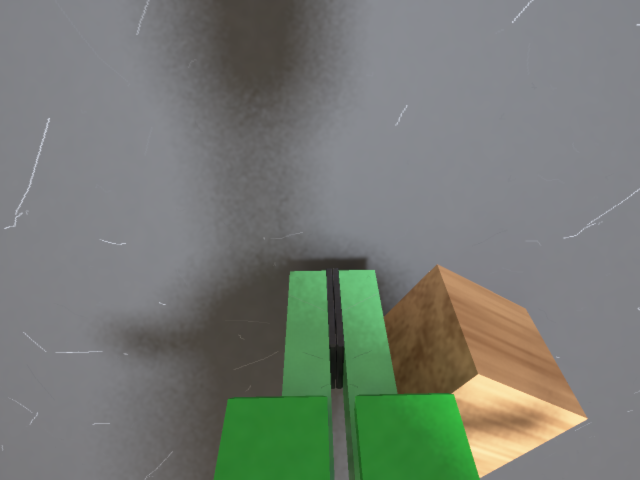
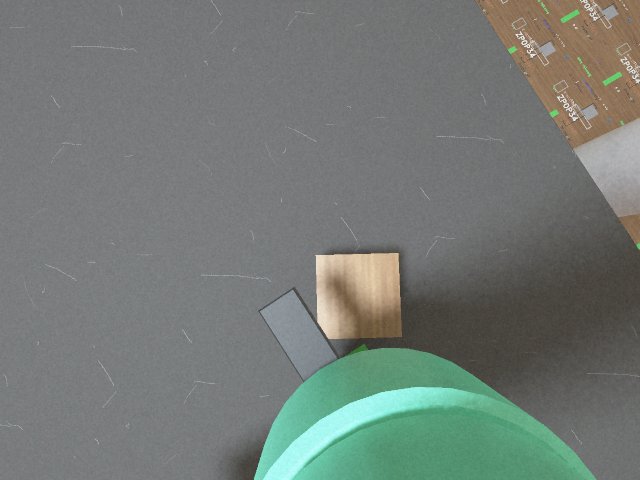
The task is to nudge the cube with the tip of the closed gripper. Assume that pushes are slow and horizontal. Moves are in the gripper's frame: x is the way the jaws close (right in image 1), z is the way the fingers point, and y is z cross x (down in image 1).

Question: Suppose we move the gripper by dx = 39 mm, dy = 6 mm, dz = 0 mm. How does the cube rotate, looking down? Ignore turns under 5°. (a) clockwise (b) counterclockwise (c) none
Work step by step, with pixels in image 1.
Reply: The push goes from (331, 289) to (446, 300).
In image 1, it goes mostly right.
The center of mass is at (459, 371). Projected to the push's height, it's at (448, 339).
The push's line passes above the center of mass.
Pushing right, above the center of mass, turns it clockwise.
Answer: a

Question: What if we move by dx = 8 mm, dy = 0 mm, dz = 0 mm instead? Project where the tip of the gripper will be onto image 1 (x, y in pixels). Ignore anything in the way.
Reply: (357, 289)

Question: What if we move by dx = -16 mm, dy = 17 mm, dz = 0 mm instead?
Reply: (287, 325)
